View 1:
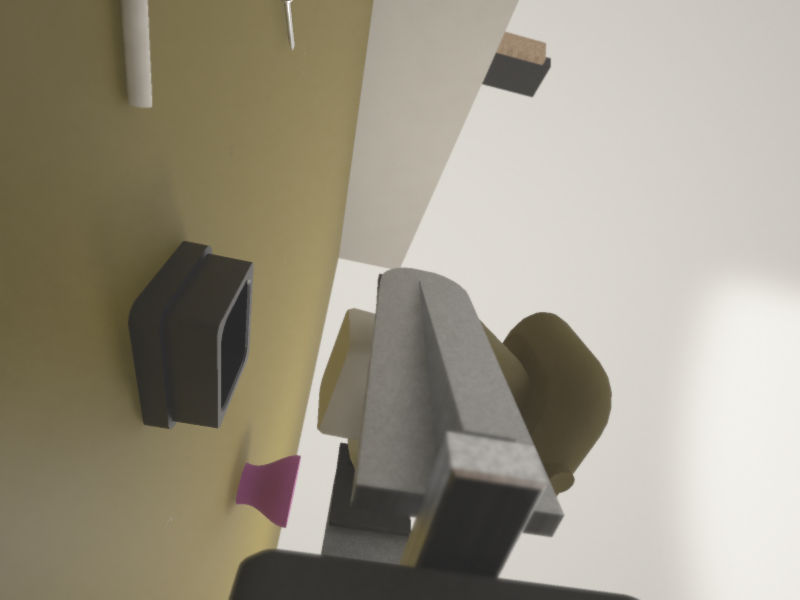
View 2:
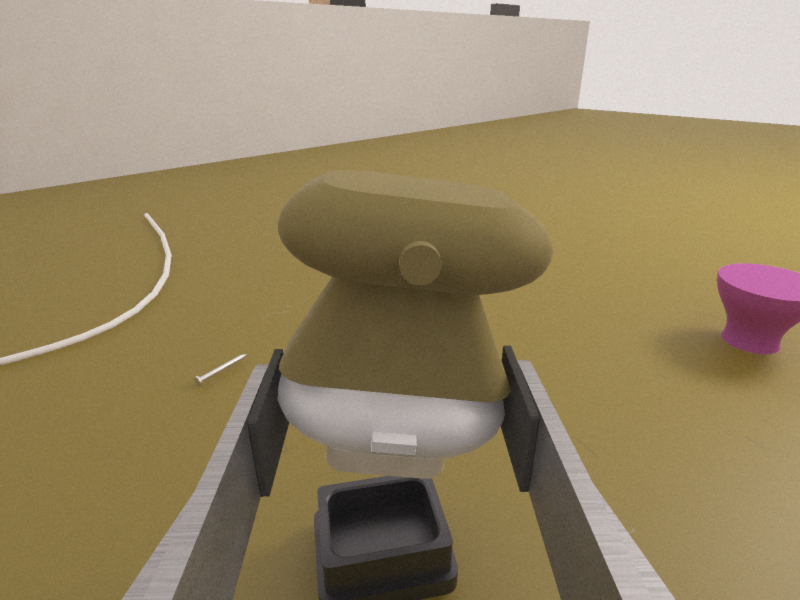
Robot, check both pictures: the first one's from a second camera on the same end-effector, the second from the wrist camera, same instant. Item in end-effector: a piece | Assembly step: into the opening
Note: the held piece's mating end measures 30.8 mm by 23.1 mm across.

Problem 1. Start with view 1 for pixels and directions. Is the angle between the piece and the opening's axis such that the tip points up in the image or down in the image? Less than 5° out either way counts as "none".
none
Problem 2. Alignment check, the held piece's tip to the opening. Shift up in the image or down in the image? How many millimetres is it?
1.6 mm up
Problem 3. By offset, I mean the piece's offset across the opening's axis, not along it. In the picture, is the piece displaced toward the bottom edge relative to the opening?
Yes
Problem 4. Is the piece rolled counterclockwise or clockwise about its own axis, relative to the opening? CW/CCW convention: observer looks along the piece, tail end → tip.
Clockwise
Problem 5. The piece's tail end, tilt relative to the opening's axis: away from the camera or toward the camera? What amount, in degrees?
9° away
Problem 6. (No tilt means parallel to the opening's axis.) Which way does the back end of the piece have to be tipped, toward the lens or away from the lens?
Toward the lens
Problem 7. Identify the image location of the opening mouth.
(236, 344)
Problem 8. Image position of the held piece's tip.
(333, 368)
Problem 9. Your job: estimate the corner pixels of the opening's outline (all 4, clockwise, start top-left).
(250, 273), (246, 356), (221, 416), (221, 329)
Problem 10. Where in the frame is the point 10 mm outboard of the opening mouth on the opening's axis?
(273, 351)
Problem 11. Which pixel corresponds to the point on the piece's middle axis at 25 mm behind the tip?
(417, 387)
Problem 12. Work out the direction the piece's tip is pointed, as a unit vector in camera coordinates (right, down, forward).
[-0.93, -0.26, -0.26]
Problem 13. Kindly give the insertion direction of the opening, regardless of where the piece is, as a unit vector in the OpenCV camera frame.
[-0.97, -0.19, -0.12]
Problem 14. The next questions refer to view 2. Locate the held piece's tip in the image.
(384, 448)
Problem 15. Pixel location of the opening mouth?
(381, 514)
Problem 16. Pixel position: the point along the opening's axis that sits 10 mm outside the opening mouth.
(380, 489)
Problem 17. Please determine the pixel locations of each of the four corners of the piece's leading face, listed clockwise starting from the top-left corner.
(334, 420), (433, 428), (441, 480), (326, 470)
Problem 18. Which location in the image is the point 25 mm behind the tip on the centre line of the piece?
(395, 367)
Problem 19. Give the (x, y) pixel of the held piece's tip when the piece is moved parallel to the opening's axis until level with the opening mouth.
(386, 516)
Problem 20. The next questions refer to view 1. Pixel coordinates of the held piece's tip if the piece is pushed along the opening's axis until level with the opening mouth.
(234, 350)
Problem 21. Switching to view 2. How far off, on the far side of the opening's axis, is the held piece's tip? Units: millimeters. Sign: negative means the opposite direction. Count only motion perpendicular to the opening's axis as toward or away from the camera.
-0.8
